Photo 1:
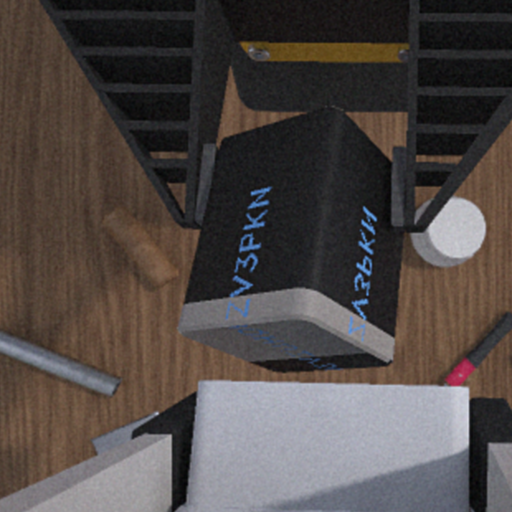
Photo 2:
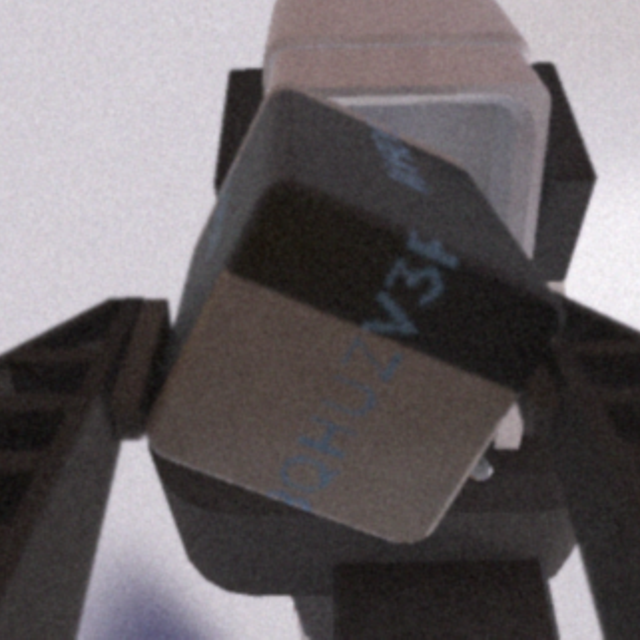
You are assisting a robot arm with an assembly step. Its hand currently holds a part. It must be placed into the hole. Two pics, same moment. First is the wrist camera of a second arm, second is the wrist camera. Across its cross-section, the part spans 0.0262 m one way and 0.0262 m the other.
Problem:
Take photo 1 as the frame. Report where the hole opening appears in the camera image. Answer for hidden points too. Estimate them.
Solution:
(346, 391)
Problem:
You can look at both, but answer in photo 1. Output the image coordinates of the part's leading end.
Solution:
(288, 350)
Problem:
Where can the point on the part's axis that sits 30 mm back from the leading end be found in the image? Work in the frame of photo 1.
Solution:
(313, 189)
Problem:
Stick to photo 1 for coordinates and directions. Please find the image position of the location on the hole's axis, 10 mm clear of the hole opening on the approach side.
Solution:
(349, 327)
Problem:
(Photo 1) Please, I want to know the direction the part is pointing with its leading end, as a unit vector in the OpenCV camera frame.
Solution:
[-0.08, 0.92, -0.39]
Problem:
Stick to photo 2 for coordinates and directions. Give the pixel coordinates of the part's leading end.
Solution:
(327, 213)
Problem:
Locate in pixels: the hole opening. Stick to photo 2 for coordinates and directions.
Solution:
(404, 209)
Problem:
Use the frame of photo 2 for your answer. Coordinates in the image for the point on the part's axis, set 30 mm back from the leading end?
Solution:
(347, 340)
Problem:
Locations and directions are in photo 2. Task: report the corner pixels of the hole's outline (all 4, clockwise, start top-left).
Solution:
(292, 113), (522, 108), (503, 295), (300, 298)
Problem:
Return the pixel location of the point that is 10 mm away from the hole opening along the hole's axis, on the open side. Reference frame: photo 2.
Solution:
(412, 251)
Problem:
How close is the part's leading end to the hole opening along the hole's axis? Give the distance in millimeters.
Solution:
7 mm
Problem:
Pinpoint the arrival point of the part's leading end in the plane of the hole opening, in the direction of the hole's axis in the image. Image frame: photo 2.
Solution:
(327, 187)
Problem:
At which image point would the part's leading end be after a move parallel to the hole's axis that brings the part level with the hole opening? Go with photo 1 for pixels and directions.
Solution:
(285, 391)
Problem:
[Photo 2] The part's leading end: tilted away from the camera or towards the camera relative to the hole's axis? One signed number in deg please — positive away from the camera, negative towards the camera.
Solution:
9
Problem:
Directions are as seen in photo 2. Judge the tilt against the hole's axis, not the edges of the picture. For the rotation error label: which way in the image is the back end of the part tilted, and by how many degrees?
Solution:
Right, 4°
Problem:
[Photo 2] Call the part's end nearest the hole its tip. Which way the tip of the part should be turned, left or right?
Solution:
It should be turned to the right.
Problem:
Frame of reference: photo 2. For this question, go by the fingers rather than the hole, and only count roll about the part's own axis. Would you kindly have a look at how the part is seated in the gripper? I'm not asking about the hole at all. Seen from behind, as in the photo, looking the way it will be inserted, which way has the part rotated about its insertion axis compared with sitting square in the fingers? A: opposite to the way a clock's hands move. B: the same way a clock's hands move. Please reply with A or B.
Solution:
B
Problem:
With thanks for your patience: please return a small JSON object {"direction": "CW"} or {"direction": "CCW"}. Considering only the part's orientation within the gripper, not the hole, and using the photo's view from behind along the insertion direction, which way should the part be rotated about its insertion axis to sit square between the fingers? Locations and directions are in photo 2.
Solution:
{"direction": "CCW"}
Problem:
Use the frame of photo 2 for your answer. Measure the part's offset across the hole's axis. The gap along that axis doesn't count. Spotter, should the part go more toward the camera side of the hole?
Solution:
No
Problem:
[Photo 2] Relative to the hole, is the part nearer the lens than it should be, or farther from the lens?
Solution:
Nearer
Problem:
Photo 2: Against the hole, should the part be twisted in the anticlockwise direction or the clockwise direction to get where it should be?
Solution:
anticlockwise
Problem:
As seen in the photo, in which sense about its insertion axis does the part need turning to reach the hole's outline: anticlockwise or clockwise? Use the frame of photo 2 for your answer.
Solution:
anticlockwise
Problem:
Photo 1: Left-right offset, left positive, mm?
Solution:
9 mm
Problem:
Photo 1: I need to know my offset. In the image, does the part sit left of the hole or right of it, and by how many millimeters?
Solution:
Left of it, 9 mm
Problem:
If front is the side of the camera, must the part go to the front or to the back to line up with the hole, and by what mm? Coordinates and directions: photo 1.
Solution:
To the front, 5 mm.
